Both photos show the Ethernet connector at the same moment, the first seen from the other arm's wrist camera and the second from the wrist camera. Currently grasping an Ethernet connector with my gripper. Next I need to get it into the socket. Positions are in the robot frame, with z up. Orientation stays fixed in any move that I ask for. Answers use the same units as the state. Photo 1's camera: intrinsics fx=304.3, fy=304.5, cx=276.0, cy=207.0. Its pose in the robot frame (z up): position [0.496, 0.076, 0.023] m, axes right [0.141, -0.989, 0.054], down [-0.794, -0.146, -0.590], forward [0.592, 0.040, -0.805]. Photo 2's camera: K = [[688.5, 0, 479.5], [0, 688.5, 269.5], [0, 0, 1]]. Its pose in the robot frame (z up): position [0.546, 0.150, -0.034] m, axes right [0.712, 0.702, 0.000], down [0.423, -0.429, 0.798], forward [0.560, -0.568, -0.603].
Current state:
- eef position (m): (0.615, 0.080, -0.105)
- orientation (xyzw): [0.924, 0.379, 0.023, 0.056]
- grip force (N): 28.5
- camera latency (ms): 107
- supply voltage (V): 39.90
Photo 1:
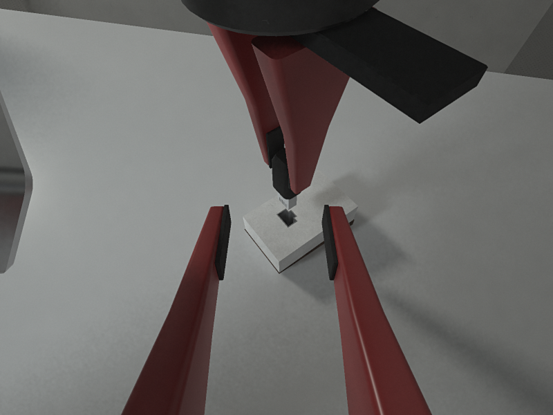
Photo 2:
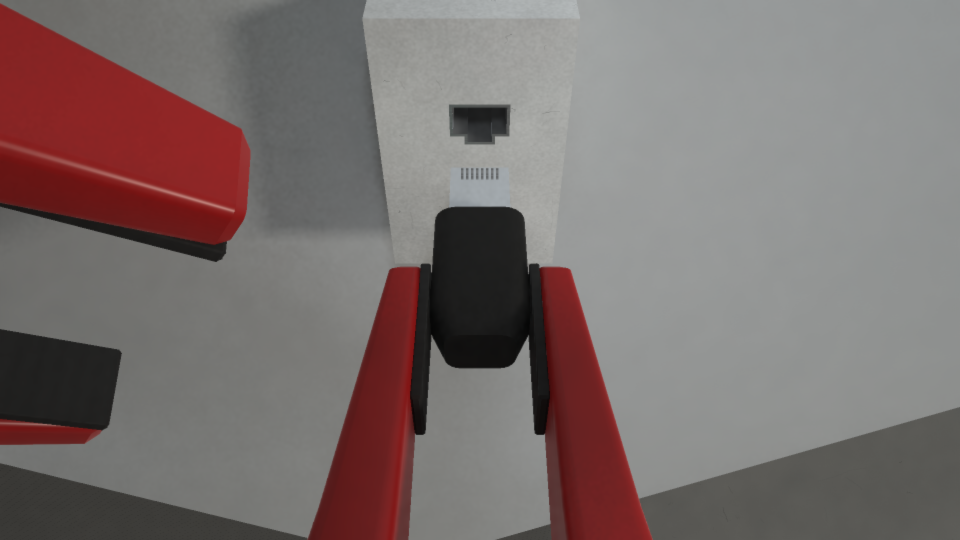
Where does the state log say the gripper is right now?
(0.615, 0.080, -0.105)
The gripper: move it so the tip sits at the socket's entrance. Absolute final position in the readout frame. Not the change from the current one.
(0.616, 0.079, -0.125)
